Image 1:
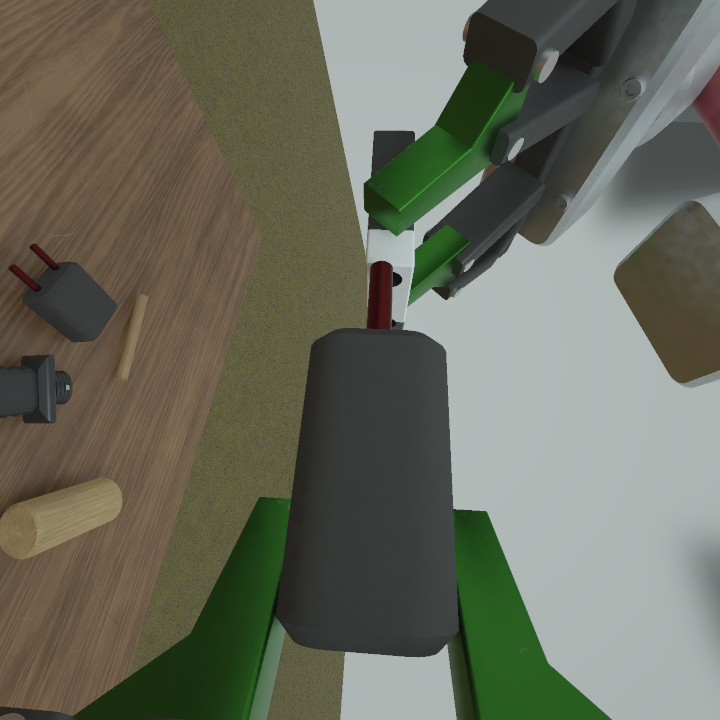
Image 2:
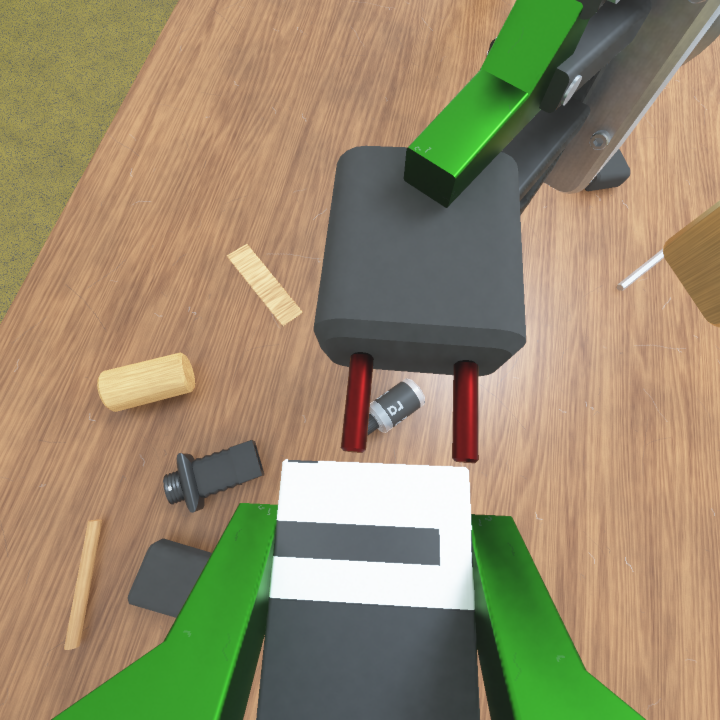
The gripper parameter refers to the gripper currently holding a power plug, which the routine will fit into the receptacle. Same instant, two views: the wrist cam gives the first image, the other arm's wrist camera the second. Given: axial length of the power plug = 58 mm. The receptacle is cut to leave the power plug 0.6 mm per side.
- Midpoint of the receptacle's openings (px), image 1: [386, 303]
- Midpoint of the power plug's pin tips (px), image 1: [380, 295]
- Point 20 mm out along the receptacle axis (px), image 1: [383, 386]
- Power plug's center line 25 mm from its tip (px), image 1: [375, 406]
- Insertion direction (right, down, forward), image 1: [0.06, -0.92, 0.38]
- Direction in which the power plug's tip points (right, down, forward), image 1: [0.06, -0.90, 0.42]
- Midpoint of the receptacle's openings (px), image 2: [374, 464]
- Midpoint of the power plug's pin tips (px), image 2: [408, 457]
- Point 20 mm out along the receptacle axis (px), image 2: [377, 350]
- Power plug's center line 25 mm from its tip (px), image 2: [415, 322]
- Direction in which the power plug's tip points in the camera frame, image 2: [-0.09, 0.95, -0.30]
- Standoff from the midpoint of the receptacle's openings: 0.002 m
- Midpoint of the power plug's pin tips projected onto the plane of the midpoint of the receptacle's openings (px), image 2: [408, 466]
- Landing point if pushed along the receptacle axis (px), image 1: [380, 289]
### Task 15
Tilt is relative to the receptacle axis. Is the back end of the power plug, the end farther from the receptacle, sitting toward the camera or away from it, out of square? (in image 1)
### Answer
Toward the camera
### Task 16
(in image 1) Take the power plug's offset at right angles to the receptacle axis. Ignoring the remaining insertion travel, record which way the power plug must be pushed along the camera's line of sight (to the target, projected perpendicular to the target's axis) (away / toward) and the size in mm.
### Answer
Away, 6 mm
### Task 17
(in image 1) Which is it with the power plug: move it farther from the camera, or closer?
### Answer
Move it farther from the camera, 6 mm.
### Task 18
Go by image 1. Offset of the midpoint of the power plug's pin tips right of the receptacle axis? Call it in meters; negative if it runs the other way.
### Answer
-0.001
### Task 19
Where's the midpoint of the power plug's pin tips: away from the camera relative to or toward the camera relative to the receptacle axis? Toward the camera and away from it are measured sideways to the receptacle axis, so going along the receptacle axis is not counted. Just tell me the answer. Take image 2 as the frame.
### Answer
Away
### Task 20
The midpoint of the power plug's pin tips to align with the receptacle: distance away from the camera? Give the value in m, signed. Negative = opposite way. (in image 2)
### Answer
-0.002
